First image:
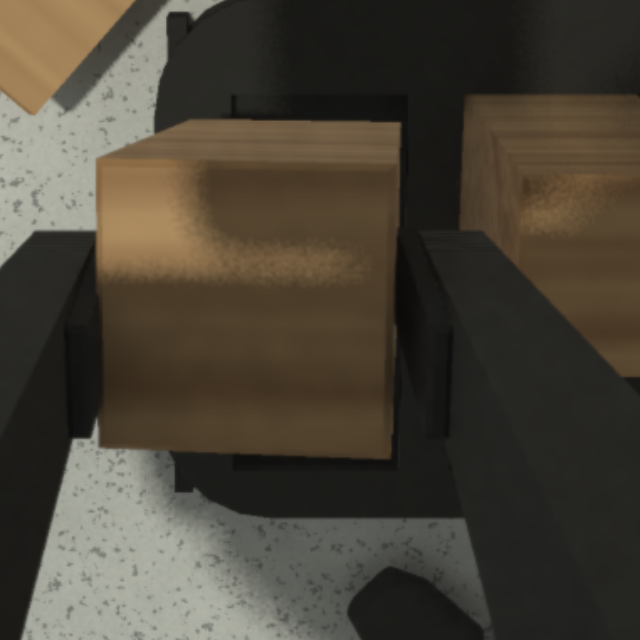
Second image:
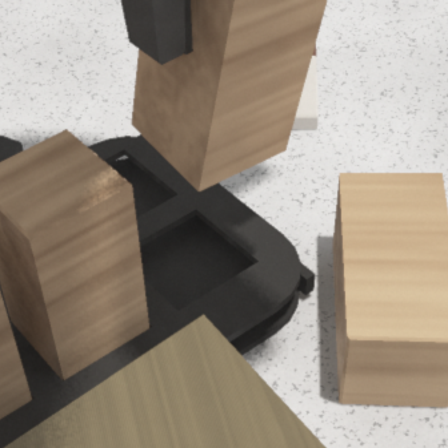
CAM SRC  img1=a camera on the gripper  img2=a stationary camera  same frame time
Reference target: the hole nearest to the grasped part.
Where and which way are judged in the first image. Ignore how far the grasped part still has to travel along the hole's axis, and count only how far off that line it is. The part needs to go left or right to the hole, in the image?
Right
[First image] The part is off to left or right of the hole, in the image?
Left
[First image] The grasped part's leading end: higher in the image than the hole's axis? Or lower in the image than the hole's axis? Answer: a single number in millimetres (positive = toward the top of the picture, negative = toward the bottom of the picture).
5
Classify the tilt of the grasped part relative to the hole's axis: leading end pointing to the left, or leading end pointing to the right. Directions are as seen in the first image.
Right
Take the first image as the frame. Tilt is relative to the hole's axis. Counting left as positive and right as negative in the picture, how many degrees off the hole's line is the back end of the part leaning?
5.9°
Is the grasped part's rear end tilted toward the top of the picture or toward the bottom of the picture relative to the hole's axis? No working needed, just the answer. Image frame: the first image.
Up
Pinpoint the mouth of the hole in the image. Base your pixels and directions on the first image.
(319, 181)
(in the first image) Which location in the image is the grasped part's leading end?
(294, 223)
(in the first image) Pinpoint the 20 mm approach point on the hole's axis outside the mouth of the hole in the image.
(325, 217)
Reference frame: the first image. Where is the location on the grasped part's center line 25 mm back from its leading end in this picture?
(275, 255)
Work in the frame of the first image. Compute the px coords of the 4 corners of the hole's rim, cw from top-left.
(230, 94), (410, 94), (405, 265), (231, 265)
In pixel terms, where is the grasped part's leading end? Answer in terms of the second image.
(207, 139)
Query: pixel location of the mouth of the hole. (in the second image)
(187, 257)
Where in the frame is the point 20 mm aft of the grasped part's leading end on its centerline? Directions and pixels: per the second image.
(220, 69)
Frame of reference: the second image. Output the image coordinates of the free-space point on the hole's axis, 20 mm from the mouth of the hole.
(183, 201)
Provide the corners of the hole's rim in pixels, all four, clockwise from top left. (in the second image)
(117, 253), (196, 209), (259, 261), (177, 310)
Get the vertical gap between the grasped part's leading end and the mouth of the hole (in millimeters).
40
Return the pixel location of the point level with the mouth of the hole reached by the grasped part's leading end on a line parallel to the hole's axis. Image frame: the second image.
(212, 258)
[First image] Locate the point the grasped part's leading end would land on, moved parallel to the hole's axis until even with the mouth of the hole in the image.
(288, 151)
